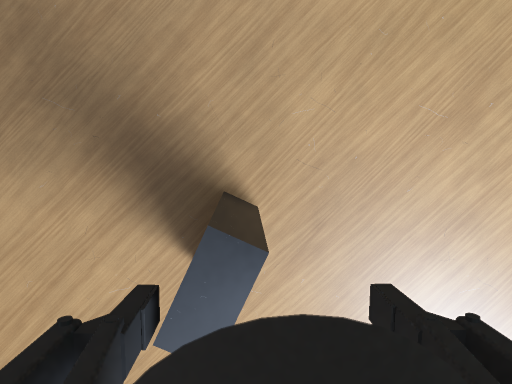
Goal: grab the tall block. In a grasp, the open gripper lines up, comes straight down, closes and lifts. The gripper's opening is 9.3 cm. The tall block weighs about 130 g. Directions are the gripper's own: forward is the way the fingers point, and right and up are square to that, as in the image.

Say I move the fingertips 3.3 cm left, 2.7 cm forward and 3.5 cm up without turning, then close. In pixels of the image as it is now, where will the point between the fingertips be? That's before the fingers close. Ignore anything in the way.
[197, 213]

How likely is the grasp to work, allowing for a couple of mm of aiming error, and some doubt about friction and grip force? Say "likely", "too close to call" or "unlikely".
too close to call
